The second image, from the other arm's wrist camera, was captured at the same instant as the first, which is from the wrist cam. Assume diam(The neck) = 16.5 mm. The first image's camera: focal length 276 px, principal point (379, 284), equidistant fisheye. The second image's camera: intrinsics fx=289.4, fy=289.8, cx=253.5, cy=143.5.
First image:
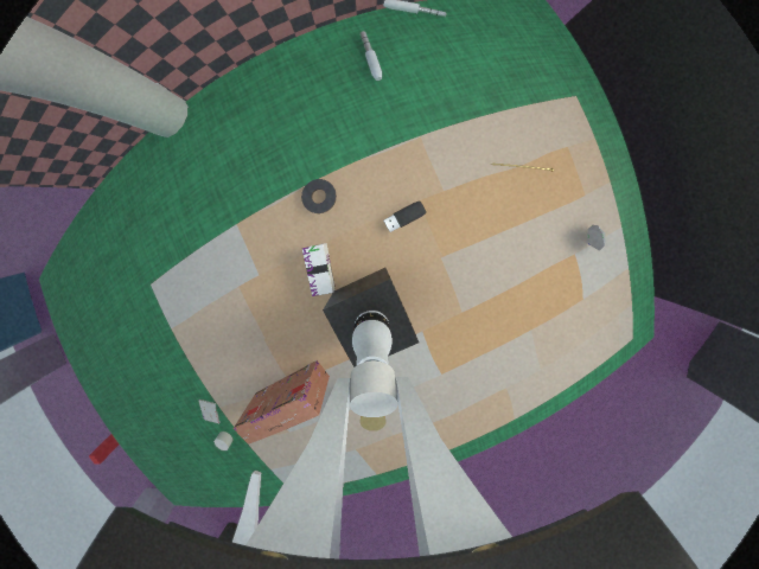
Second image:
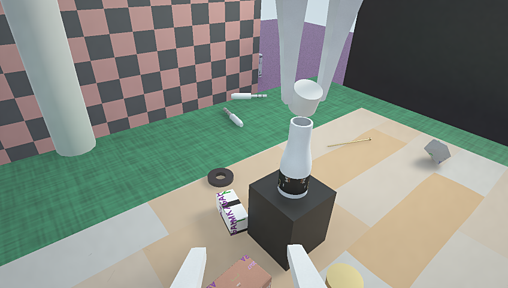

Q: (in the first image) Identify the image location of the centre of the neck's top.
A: (372, 371)
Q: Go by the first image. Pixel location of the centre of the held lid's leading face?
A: (372, 375)
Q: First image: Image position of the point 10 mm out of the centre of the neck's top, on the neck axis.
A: (372, 381)
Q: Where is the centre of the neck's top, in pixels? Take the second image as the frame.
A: (301, 121)
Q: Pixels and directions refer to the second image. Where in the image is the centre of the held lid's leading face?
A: (301, 107)
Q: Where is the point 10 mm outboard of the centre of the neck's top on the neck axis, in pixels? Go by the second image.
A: (303, 108)
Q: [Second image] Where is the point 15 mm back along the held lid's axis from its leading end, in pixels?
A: (307, 91)
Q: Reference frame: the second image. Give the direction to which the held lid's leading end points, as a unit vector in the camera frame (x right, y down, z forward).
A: [-0.14, 0.61, 0.78]
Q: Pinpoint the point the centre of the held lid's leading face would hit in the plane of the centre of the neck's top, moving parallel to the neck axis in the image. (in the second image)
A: (299, 119)
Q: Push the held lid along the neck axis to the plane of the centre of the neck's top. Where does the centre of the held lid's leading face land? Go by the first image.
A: (372, 365)
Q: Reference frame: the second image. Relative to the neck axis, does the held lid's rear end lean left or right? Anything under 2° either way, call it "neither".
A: right
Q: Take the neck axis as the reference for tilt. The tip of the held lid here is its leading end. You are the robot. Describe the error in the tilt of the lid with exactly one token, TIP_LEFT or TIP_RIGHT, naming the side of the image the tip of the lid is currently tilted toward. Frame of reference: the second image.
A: TIP_LEFT
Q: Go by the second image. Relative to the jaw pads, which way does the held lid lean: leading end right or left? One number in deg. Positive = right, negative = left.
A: -1
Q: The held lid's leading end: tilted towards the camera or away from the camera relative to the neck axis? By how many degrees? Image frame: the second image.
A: away, 18°
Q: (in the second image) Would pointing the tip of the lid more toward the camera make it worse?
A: No
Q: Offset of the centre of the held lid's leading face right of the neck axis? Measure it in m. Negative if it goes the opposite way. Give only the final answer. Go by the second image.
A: -0.002
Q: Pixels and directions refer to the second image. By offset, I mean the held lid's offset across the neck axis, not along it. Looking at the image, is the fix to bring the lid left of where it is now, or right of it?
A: The fix is to bring it right.
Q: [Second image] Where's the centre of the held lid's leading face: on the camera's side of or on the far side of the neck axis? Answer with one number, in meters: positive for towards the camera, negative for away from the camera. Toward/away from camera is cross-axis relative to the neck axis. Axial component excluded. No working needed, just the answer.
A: -0.003
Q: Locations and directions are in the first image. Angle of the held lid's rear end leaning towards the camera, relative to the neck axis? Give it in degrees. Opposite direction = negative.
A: -21
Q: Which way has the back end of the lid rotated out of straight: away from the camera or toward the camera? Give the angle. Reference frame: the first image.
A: Away from the camera, 21°
